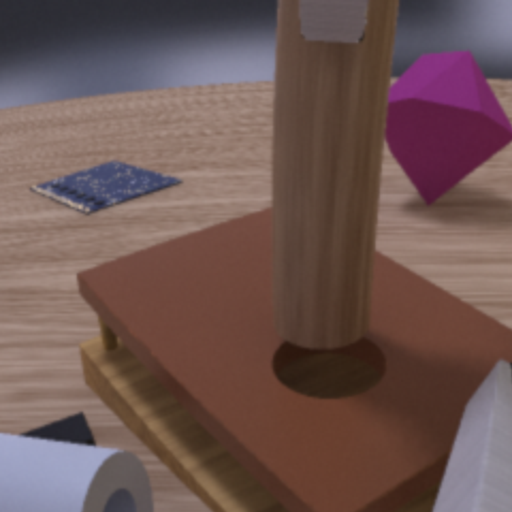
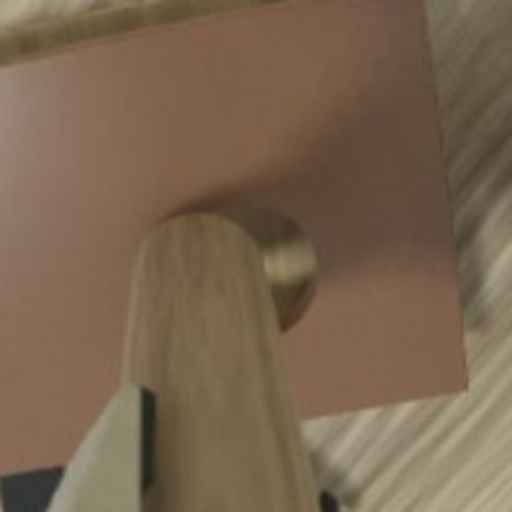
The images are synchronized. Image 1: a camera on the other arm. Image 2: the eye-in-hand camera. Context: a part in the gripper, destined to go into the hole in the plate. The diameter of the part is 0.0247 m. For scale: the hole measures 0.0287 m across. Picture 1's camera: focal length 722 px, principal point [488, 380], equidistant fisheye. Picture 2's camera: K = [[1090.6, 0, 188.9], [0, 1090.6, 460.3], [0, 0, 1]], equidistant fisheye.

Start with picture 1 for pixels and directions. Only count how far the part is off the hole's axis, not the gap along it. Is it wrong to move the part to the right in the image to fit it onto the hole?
No

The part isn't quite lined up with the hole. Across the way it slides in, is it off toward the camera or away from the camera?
away

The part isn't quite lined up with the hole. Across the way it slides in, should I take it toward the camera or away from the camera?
toward

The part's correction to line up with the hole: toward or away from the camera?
Toward
